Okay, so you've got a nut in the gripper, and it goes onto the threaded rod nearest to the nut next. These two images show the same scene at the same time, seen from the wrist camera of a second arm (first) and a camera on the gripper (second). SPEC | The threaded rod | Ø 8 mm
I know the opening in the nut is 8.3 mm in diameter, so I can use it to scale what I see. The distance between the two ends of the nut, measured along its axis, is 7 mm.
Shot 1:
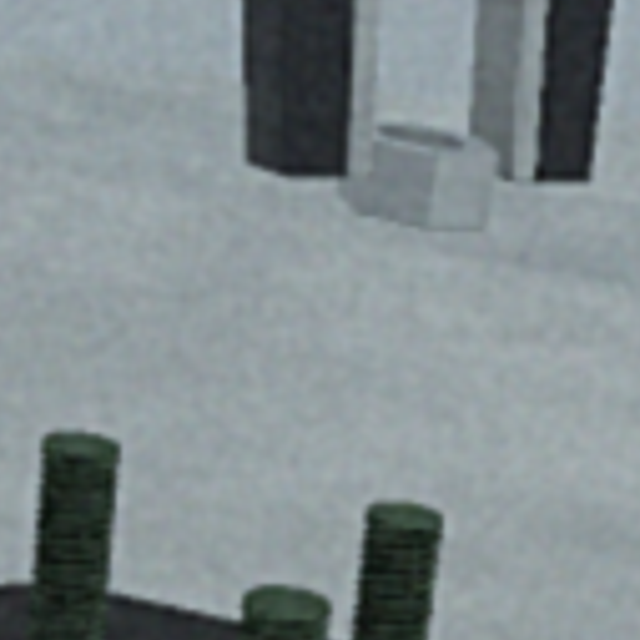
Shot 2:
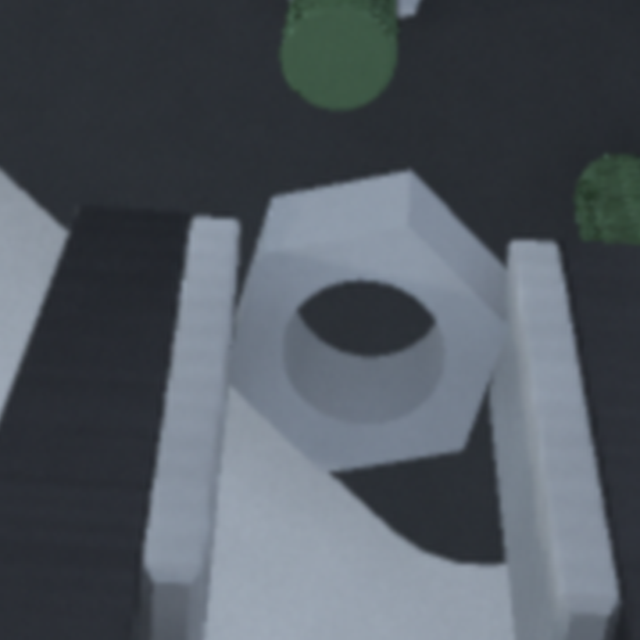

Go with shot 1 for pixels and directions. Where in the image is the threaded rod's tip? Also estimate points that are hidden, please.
(405, 512)
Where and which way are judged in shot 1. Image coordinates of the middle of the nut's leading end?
(410, 210)
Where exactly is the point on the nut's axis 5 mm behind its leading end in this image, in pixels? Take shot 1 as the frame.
(418, 157)
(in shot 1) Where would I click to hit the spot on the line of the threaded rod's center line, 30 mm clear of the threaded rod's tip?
(444, 201)
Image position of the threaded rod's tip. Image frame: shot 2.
(338, 59)
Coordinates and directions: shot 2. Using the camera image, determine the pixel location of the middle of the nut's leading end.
(368, 289)
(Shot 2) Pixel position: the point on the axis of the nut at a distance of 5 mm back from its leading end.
(365, 335)
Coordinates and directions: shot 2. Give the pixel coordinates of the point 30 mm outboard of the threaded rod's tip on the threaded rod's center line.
(313, 282)
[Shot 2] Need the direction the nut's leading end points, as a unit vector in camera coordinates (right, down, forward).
[0.09, -0.35, 0.93]
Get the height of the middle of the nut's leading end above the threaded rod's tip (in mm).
29
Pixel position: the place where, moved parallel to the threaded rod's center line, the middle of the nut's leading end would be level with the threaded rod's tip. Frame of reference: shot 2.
(380, 73)
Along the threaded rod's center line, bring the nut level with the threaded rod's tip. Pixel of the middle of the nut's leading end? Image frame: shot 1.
(373, 509)
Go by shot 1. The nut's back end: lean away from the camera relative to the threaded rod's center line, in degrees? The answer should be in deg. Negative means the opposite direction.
-2
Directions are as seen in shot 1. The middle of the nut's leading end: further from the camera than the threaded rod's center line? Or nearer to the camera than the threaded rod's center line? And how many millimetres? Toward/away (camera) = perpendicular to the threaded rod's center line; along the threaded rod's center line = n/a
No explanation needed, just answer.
1 mm nearer
